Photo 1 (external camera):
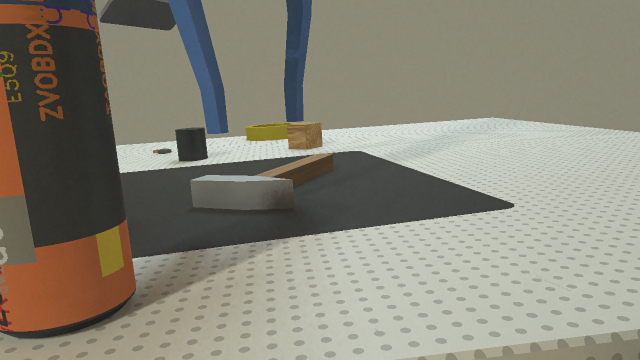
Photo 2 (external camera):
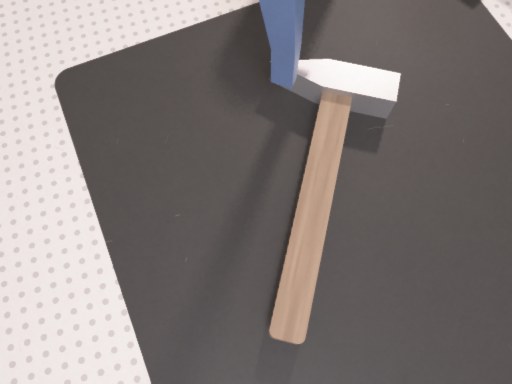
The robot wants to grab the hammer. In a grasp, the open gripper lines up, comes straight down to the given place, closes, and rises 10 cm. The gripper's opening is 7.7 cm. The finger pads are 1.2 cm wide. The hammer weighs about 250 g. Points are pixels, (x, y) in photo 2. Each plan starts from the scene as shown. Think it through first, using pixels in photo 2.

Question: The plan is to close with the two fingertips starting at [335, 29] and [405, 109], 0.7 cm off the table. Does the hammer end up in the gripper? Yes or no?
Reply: Way in: clear.
The fingers overlap it by 1.4 cm from their tips.
They only catch its edge, so the first finger pushes it aside.
Answer: No

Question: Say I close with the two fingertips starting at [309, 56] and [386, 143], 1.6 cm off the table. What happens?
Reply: Way in: clear.
The fingers overlap it by 0.5 cm from their tips.
Width at the pads: 3.4 cm
Once gripped, the pads press on it about 5° from head-on.
Weight: about 250 g
Center of mass: [340, 98], 1.3 cm horizontally from the middle of where it's gripped
The pads can hold that.
Answer: It's held firmly, and lifts cleanly.

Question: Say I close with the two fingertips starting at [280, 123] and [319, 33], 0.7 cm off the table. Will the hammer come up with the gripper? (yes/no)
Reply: Way in: clear.
The fingers overlap it by 1.4 cm from their tips.
Width at the pads: 1.5 cm
Once gripped, the pads press on it about 15° from head-on.
Weight: about 250 g
Center of mass: [340, 98], 3.0 cm horizontally from the middle of where it's gripped
The pads can hold that.
Answer: yes
